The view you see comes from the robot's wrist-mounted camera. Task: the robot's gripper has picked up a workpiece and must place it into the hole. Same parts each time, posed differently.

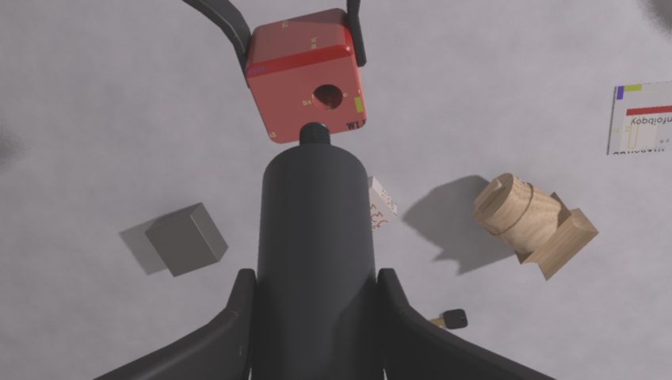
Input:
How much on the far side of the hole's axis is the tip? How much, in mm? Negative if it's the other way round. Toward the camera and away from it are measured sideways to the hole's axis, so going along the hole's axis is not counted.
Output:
1
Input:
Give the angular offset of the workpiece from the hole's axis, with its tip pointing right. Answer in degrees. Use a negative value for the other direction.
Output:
0
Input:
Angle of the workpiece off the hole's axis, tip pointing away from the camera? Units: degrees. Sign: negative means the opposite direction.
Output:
0
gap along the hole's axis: 18 mm

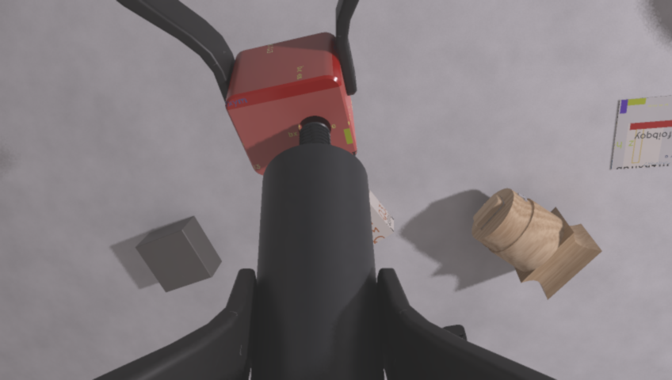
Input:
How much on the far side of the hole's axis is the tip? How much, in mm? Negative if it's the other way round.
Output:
0
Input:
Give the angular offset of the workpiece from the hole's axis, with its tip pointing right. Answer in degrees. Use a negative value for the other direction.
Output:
0
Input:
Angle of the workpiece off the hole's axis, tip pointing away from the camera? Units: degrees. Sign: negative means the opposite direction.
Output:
0
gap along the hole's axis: 2 mm

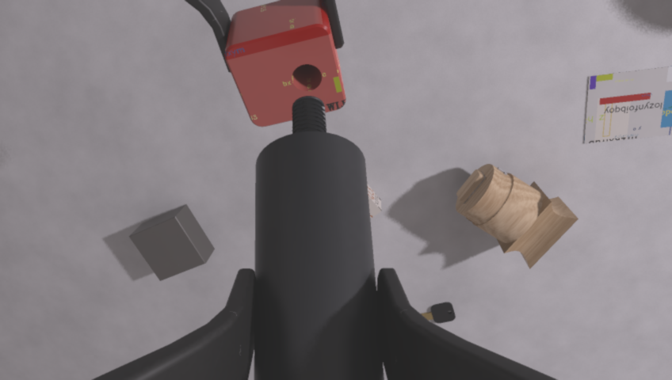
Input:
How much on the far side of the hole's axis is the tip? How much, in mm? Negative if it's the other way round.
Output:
-6
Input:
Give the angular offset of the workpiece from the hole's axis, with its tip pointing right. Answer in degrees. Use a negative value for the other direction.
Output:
1
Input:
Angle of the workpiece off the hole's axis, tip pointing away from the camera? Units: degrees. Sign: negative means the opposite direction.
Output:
-11
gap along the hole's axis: 27 mm

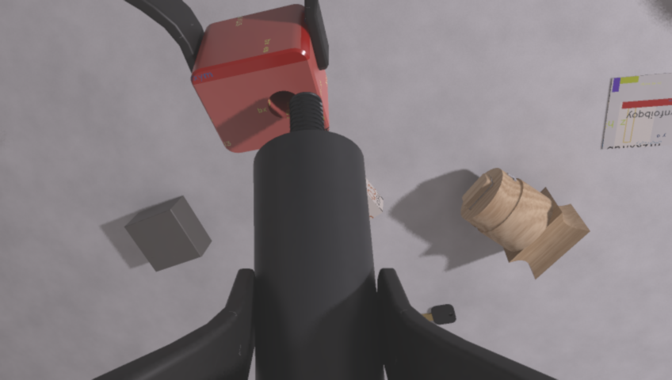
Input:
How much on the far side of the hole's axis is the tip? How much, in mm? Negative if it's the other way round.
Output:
-6
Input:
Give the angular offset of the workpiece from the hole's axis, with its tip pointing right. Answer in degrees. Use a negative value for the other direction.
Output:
-3
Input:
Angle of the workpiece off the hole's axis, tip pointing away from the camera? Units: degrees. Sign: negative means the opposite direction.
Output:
-9
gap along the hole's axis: 6 mm

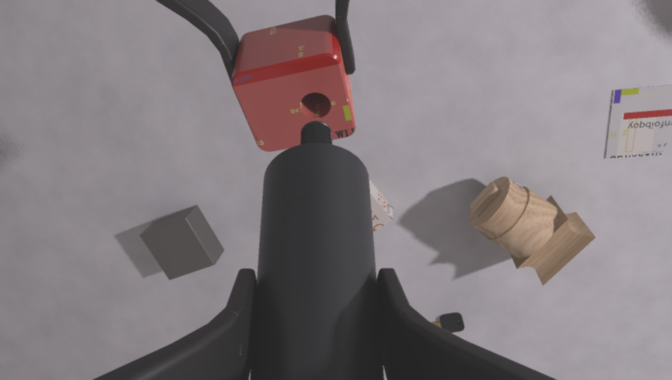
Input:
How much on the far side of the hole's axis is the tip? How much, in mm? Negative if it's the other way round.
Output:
0
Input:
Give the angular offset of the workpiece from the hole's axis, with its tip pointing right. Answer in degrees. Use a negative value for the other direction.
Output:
0
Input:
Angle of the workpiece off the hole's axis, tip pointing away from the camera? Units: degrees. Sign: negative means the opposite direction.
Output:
0
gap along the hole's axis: 15 mm

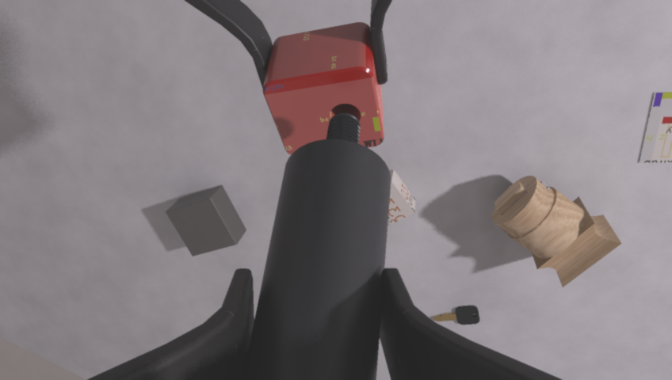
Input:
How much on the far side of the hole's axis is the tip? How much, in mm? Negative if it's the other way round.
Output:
-7
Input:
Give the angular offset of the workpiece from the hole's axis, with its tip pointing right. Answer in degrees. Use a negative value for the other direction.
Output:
4
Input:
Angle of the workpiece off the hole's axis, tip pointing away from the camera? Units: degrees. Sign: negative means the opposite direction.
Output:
0
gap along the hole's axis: 12 mm

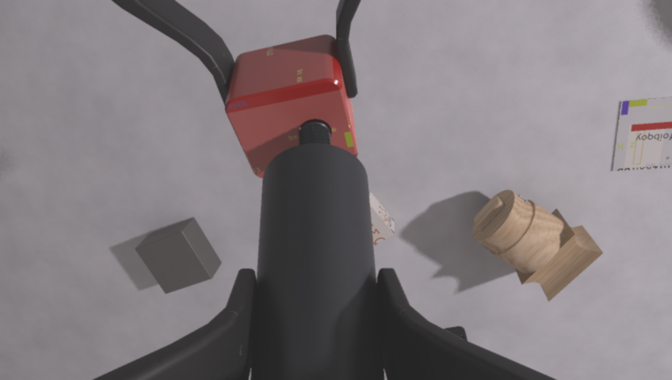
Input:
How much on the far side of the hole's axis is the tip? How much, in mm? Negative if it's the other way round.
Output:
0
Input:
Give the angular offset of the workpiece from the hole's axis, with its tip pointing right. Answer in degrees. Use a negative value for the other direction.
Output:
0
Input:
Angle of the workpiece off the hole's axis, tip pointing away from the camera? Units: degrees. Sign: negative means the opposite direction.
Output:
0
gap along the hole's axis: 1 mm

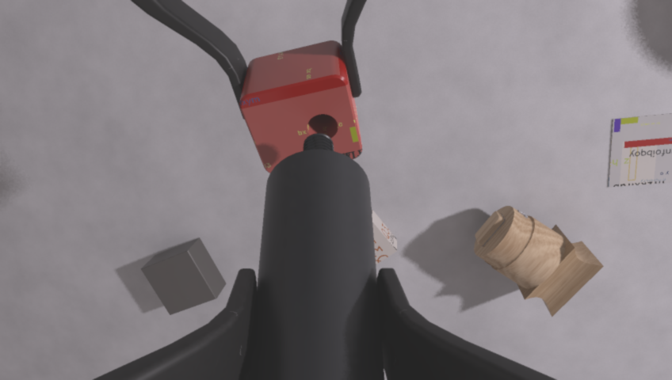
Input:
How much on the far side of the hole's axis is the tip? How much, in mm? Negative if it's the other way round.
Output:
0
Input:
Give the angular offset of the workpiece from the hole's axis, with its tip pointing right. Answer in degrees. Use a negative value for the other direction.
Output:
1
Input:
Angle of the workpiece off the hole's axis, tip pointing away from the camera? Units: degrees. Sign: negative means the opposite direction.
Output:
0
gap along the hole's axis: 11 mm
